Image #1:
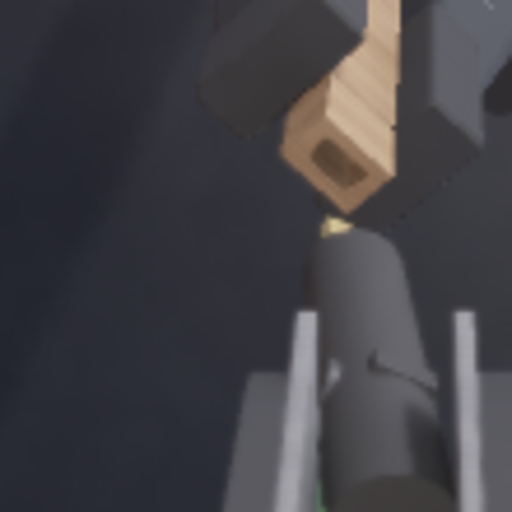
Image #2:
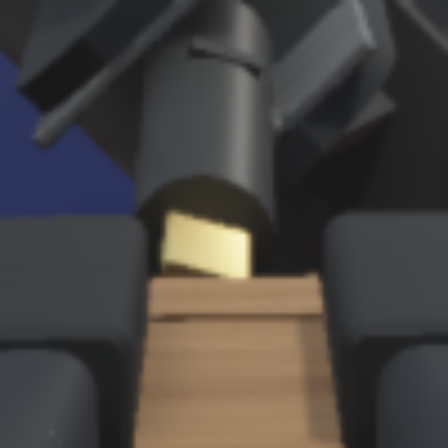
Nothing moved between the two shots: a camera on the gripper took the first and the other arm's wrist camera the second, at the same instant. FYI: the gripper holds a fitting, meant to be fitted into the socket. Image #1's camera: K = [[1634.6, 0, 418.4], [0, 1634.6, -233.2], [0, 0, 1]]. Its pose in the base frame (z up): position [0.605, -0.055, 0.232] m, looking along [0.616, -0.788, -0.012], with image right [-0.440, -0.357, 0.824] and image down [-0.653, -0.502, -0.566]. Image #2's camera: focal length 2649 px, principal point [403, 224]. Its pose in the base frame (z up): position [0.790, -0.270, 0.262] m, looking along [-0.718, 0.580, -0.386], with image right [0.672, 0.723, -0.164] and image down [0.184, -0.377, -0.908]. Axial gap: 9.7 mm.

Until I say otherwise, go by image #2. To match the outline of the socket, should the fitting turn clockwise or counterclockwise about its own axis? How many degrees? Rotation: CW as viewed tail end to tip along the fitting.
clockwise, 18°

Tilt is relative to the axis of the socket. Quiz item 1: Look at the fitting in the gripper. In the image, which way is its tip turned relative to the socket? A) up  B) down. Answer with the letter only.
B

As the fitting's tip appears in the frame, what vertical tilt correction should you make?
Tip tilted up

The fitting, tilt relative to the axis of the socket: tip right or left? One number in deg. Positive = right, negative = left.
0
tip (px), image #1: [347, 237]
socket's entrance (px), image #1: [336, 165]
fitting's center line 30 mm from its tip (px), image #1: [377, 428]
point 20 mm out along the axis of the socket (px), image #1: [323, 293]
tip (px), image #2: [201, 287]
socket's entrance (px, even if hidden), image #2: [236, 330]
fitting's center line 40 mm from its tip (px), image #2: [208, 60]
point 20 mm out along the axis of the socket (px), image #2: [236, 249]
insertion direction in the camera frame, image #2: [0.06, 0.22, -0.97]
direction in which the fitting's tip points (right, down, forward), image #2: [0.06, 0.39, -0.92]
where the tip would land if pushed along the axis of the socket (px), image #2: [199, 329]
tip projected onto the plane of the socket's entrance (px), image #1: [352, 178]
